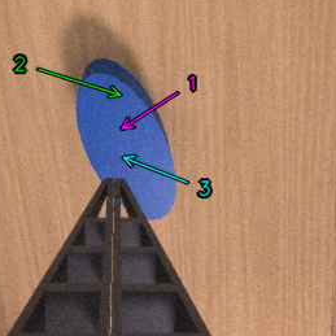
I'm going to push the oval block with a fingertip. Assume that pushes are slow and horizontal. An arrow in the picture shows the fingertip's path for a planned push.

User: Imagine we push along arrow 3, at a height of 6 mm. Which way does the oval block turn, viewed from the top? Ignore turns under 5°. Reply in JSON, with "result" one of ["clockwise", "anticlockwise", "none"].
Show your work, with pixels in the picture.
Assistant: The push goes from (187, 182) to (123, 157).
In the picture, it goes mostly left.
The center of mass is at (127, 138). Projected to the push's height, it's at (126, 130).
The push's line passes below the center of mass.
Pushing left, below the center of mass, turns it clockwise.
Answer: {"result": "clockwise"}
